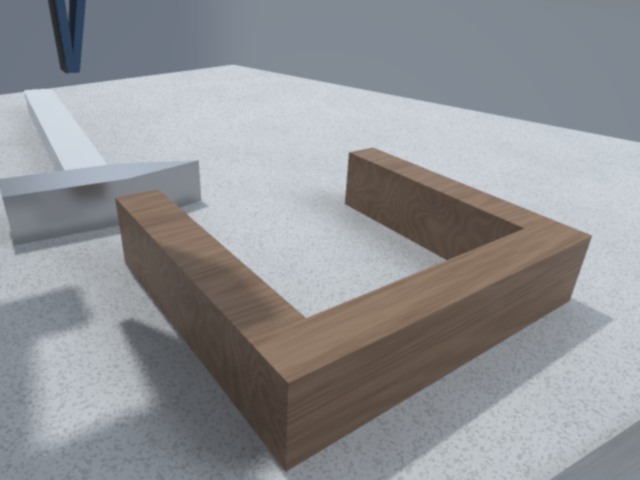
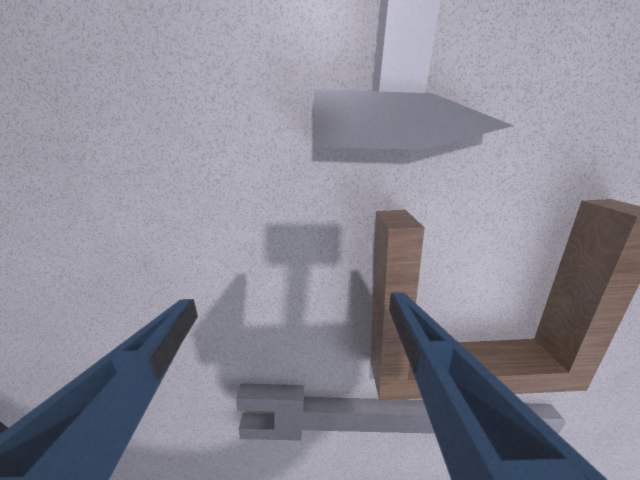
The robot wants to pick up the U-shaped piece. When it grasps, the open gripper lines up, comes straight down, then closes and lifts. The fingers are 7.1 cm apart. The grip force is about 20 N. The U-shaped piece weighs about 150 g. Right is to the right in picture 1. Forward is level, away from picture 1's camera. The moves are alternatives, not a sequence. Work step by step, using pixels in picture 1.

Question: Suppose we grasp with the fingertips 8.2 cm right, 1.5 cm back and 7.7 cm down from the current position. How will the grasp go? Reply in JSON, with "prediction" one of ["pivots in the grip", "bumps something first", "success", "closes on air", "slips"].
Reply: Open fingertips: [101, 338] and [279, 280]
Their height above the table: 1.2 cm
Way in: clear.
The fingers overlap it by 2.2 cm from their tips.
Width at the pads: 1.9 cm
Once gripped, the pads press on it head-on.
Weight: about 150 g
Center of mass: [371, 266], 7.1 cm horizontally from the middle of where it's gripped
The pads can hold that.
Answer: {"prediction": "success"}

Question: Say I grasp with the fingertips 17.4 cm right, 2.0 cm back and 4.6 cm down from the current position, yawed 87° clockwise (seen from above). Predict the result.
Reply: Open fingertips: [387, 214] and [558, 300]
Their height above the table: 4.3 cm
Way in: clear.
Between the pads: nothing. They close 1.0 cm short of it.
Answer: The fingers miss it, and close on air.

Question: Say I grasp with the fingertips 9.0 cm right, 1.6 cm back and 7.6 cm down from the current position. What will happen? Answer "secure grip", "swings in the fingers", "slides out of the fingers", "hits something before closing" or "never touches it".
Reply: Open fingertips: [123, 339] and [299, 280]
Their height above the table: 1.3 cm
Way in: clear.
The fingers overlap it by 2.1 cm from their tips.
Width at the pads: 1.9 cm
Once gripped, the pads press on it head-on.
Weight: about 150 g
Center of mass: [371, 266], 6.7 cm horizontally from the middle of where it's gripped
The pads can hold that.
Answer: secure grip
